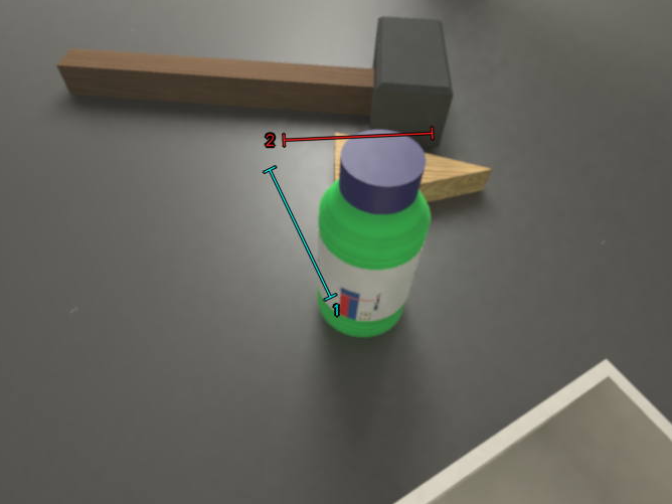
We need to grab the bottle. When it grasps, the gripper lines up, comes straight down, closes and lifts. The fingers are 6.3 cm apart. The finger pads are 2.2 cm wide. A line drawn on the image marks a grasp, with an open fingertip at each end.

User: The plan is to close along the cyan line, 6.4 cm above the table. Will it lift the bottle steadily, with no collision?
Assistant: No.
